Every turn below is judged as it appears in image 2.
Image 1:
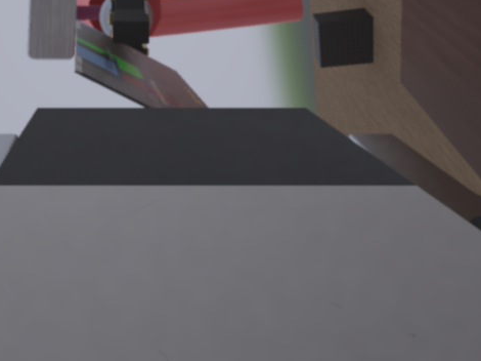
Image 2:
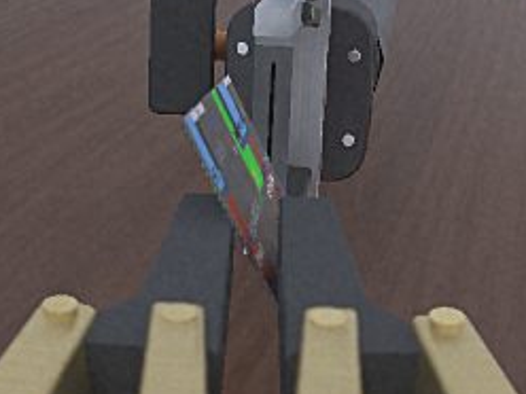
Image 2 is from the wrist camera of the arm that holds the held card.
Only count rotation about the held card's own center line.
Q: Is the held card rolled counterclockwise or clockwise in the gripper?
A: counterclockwise

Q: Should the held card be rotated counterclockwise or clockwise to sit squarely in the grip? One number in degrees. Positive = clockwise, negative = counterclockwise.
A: 27
